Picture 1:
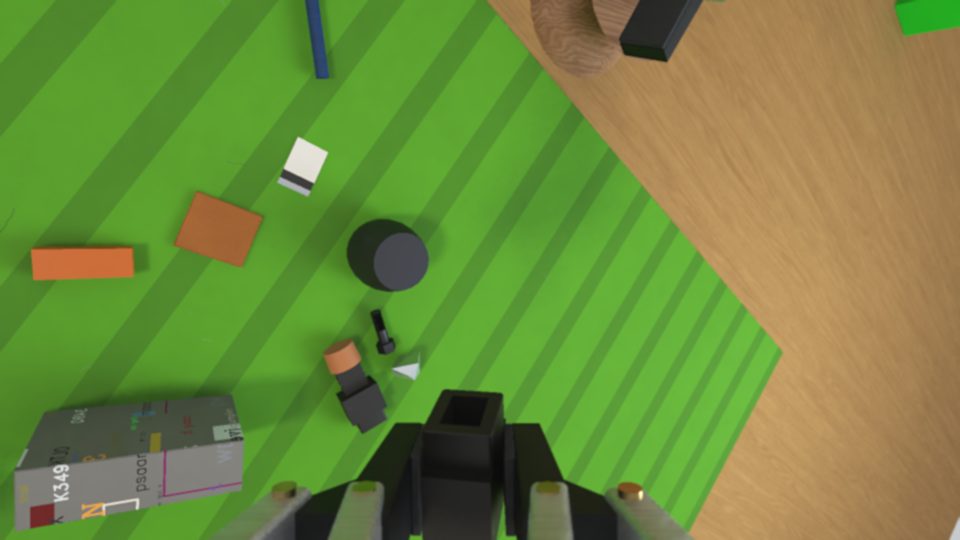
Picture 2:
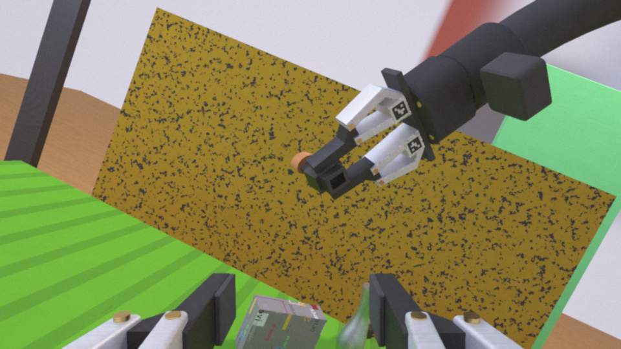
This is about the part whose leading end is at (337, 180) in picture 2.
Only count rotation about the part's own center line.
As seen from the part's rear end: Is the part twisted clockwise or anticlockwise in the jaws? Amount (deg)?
Anticlockwise, 9 degrees

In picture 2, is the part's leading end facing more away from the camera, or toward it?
Toward

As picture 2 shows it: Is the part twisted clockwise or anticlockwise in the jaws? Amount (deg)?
Clockwise, 9 degrees

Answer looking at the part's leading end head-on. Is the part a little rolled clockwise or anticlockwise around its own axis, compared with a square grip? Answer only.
Clockwise
